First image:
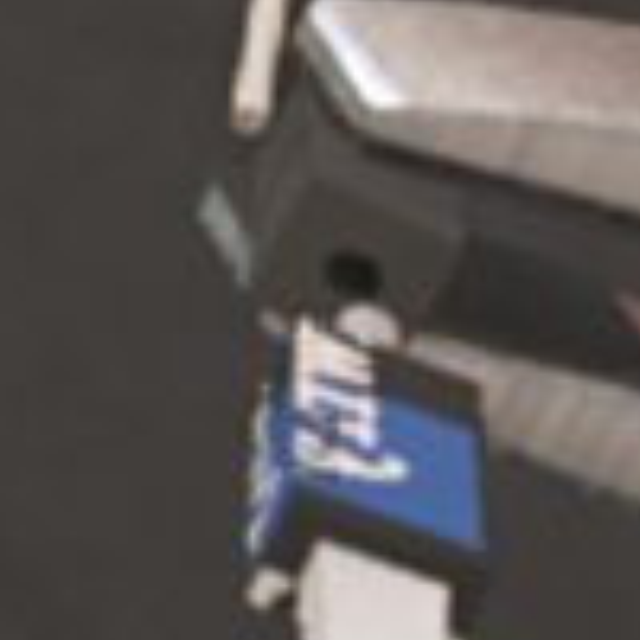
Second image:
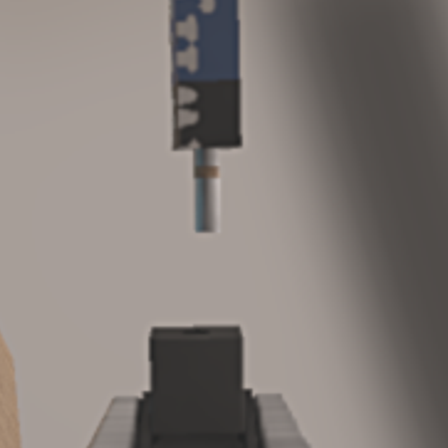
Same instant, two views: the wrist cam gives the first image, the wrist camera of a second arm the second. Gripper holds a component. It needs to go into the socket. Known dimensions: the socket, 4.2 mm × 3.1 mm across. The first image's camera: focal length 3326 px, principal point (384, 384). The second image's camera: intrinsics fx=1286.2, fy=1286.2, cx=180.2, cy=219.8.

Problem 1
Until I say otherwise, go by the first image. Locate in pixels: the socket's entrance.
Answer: (353, 274)
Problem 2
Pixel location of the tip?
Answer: (367, 328)
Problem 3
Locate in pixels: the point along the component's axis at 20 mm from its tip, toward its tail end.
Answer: (370, 481)
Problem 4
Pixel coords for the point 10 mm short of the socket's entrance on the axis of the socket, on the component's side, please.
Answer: (353, 341)
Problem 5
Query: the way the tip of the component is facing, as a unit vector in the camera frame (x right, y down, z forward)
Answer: [-0.01, -0.44, 0.90]
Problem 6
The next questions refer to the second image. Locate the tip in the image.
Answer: (207, 232)
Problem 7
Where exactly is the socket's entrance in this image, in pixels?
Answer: (195, 332)
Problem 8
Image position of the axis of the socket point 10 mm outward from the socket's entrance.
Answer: (193, 240)
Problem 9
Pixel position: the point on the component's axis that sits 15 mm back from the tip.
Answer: (204, 94)
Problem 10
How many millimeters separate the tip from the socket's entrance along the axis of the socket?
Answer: 10.9 mm
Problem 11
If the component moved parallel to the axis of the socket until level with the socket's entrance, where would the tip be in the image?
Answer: (210, 332)
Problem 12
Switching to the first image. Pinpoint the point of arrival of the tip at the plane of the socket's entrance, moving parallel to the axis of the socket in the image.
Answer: (366, 256)
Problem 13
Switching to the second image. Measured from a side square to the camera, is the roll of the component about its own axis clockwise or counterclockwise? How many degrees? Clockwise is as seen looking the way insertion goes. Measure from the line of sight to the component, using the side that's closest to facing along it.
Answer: Unclear from this view: somewhere between 13° clockwise and 20° counterclockwise. A closer look or another angle would help.
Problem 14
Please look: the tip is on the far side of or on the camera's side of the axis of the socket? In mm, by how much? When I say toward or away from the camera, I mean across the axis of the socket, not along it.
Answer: 0.1 mm to the camera's side
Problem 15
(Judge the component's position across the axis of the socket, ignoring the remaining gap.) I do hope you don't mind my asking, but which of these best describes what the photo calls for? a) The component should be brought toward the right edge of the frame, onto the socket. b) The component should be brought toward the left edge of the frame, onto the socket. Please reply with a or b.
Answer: b
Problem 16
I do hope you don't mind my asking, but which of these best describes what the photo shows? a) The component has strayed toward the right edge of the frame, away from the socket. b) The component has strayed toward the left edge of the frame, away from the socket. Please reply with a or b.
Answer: a
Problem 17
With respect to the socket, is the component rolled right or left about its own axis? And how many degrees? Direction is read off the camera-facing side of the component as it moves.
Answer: 4° right
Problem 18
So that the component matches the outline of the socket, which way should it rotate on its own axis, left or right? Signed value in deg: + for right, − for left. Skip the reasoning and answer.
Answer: -4
